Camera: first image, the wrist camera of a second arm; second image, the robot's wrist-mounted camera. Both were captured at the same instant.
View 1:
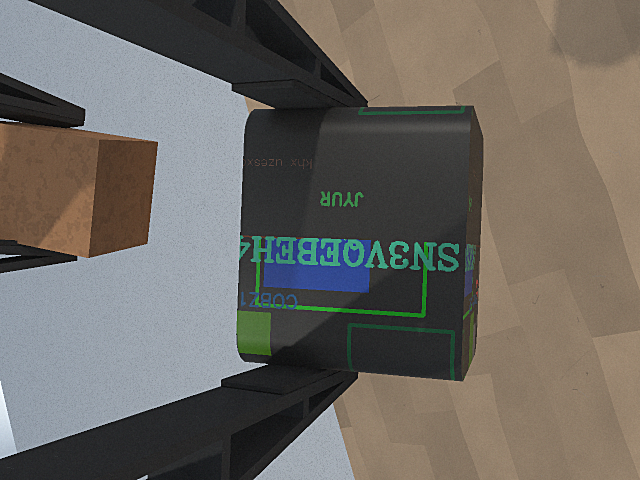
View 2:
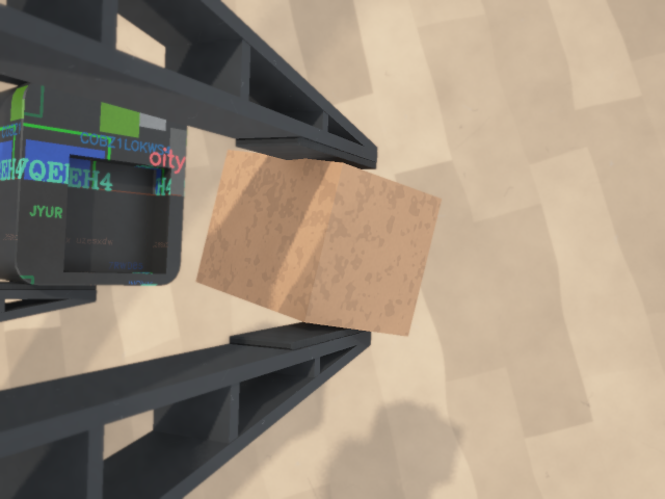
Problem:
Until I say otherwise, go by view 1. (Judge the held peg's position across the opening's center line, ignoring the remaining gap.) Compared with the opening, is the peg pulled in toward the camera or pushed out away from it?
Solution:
Pushed out

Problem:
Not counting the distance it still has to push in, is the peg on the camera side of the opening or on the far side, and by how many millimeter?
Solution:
On the far side, 11 mm.

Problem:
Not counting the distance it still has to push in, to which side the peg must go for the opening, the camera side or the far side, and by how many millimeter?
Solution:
To the camera side, 11 mm.

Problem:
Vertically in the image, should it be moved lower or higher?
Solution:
Lower

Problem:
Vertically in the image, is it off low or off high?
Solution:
High

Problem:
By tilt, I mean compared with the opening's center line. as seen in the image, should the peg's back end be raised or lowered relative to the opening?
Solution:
it should be lowered.

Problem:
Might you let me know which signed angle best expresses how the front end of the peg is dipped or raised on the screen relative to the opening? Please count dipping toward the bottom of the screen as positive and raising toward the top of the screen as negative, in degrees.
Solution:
+8°

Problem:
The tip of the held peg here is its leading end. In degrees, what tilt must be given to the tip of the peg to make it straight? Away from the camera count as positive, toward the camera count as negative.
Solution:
-2°
